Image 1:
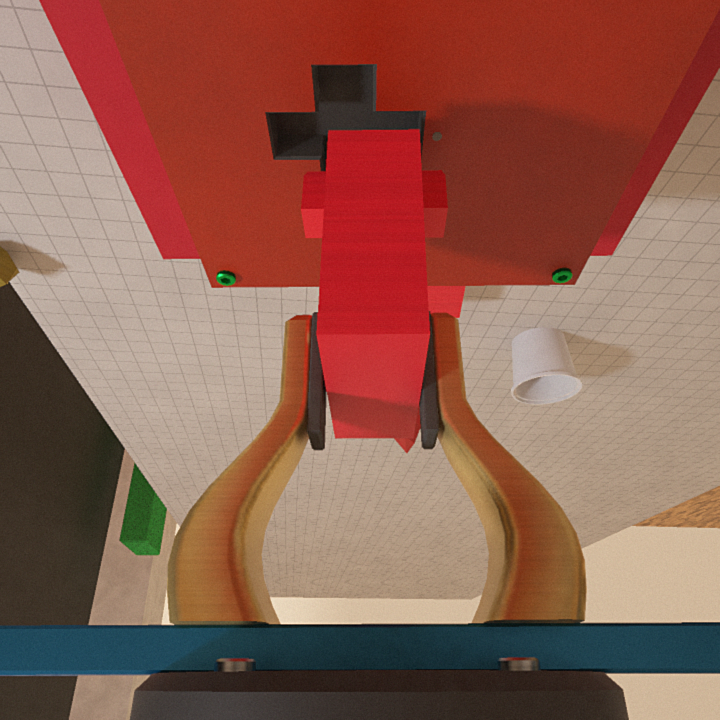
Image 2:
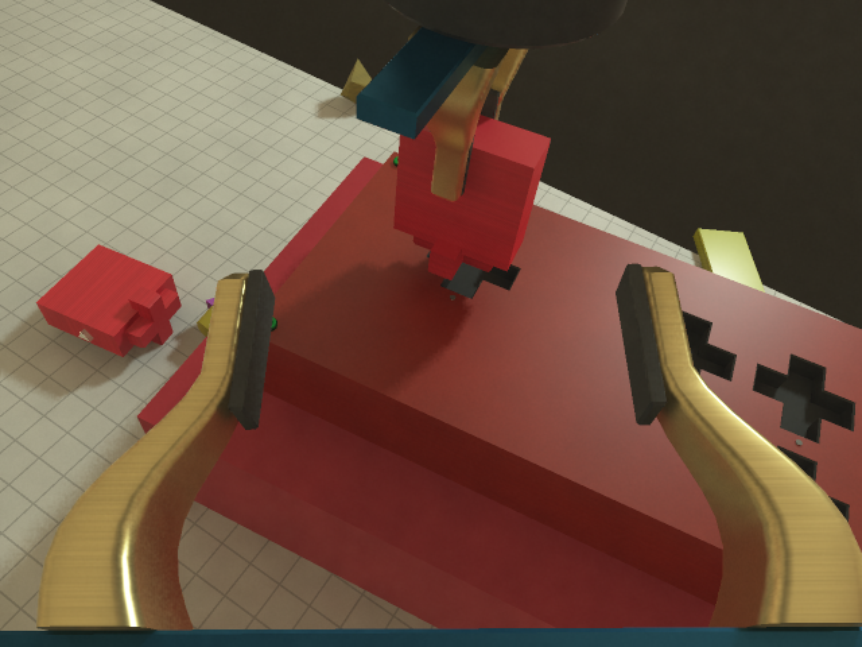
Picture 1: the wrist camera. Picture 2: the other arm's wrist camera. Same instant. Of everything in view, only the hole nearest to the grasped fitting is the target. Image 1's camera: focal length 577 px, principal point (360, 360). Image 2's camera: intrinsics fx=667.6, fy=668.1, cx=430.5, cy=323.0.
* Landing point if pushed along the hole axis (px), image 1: (373, 158)
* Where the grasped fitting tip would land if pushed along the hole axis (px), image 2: (452, 266)
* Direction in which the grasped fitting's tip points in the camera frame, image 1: [0.01, -0.88, 0.48]
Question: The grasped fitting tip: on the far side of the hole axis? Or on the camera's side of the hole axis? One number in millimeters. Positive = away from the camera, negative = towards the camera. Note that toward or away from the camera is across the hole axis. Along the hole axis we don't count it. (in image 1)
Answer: 5.8
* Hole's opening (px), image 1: (346, 136)
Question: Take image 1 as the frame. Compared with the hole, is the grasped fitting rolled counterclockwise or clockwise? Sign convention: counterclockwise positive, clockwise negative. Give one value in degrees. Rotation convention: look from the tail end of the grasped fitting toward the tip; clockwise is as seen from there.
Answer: 0.9
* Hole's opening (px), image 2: (473, 262)
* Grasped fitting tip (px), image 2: (455, 250)
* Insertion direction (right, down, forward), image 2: [-0.10, 0.61, 0.79]
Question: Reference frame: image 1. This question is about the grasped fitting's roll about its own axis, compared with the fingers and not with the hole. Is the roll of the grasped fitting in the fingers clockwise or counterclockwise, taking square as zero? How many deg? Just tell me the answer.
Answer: 0.0 degrees
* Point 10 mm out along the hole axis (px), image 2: (478, 243)
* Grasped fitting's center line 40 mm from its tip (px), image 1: (373, 348)
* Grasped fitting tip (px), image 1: (374, 185)
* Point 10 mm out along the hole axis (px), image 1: (346, 170)
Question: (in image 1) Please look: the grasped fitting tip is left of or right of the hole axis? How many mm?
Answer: Right, 5.9 mm
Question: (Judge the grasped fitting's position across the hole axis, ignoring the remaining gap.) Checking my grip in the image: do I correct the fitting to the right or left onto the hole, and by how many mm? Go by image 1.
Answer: Left, 5.9 mm
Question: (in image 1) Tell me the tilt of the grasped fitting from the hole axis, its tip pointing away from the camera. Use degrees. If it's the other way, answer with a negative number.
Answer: -0.8
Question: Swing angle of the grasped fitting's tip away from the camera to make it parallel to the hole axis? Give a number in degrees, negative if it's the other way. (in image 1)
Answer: 0.8
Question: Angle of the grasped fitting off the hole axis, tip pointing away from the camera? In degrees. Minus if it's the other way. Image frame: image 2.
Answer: -1.1
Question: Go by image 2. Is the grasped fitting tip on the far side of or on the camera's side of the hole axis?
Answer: Camera's side
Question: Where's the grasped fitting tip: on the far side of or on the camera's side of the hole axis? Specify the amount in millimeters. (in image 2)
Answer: Camera's side, 4.2 mm
